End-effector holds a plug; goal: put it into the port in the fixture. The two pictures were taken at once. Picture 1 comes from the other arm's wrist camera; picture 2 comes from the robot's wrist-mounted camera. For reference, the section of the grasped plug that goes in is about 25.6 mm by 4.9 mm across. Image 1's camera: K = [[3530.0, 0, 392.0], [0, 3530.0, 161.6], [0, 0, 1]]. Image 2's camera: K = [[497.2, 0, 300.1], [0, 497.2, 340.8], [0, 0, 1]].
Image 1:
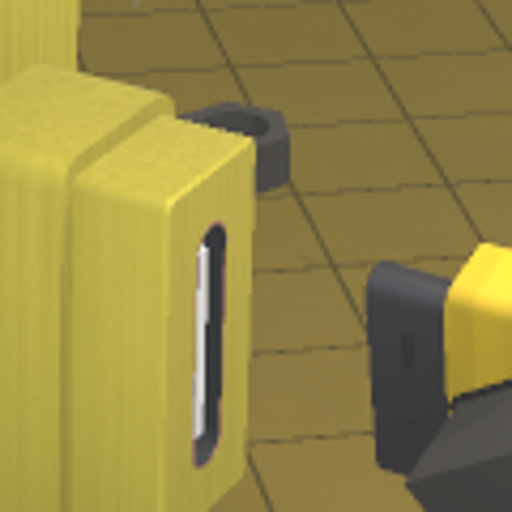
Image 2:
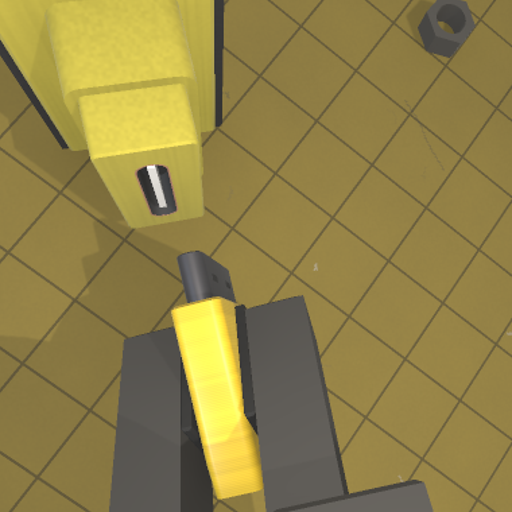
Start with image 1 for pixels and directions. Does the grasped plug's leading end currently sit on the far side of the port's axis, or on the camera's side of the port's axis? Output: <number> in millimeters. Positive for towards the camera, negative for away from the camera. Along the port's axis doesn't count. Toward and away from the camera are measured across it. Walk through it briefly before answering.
Image 1: tip at [380, 365], port at [208, 346]
Image 2: tip at [205, 263], port at [158, 193]
Let g be the gap along the axis, d the offset away from image 1's camera, and s the offset downward in image 1
s ≈ -2.7 mm
In image 1 it looks 16.4 mm out along the axis: 0.91 g + 0.41 d = 16.4
In image 2 it looks 5.8 mm across the axis (right is positive): 0.87 d - 0.5 s = 5.8
Solving: g = 15.7 mm, d = 5.1 mm
Answer: -5.1

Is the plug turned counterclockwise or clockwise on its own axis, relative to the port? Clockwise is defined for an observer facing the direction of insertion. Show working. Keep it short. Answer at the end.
Across its tip, its midline runs from [369, 381] to [391, 350]
Matched to the port, that would run from [369, 376] to [391, 355]
So it's rolled about 14° counterclockwise
Answer: Counterclockwise
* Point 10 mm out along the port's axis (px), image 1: [300, 372]
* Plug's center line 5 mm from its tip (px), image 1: [427, 379]
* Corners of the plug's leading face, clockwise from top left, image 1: [385, 251], [397, 444], [375, 476], [362, 282]
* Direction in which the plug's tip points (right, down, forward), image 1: [-0.90, -0.24, 0.37]
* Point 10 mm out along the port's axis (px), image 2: [169, 241]
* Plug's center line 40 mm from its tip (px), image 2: [250, 457]
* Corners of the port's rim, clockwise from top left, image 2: [134, 168], [166, 163], [177, 212], [153, 216]
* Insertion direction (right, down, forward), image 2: [-0.23, -0.97, 0.04]
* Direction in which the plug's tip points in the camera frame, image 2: [-0.23, -0.97, 0.02]
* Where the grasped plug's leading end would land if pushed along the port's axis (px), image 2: [187, 189]
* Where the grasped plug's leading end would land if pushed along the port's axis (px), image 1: [237, 325]
